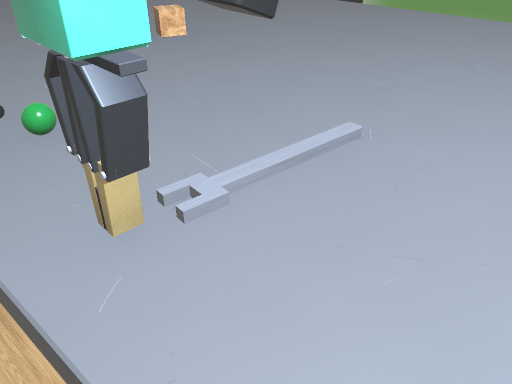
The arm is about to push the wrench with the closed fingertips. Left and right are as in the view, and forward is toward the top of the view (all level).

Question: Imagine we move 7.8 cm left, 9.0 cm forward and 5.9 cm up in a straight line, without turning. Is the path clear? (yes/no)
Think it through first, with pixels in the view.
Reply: Path of the gripper's tip: [121, 222] to [34, 89]
Height above the table: 0.5 cm to 6.4 cm
Nothing is in the way.
Answer: yes
